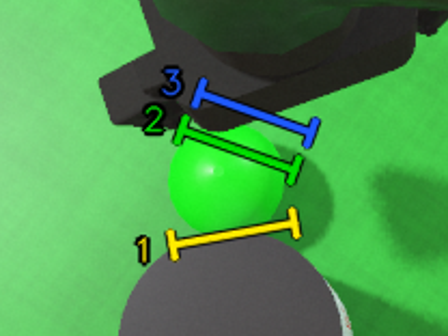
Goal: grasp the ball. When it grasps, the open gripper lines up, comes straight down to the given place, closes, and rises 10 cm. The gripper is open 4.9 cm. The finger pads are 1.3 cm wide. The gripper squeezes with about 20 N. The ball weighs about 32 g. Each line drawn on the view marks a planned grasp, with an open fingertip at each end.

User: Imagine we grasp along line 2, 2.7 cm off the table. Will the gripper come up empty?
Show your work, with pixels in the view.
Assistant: Open fingertips: [181, 129] and [294, 170]
Way in: clear.
The fingers overlap it by 1.9 cm from their tips.
Width at the pads: 4.3 cm
Once gripped, the pads press on it about 20° from head-on.
Weight: about 32 g
Center of mass: [226, 180], 1.3 cm horizontally from the middle of where it's gripped
The pads can hold that.
Answer: No.
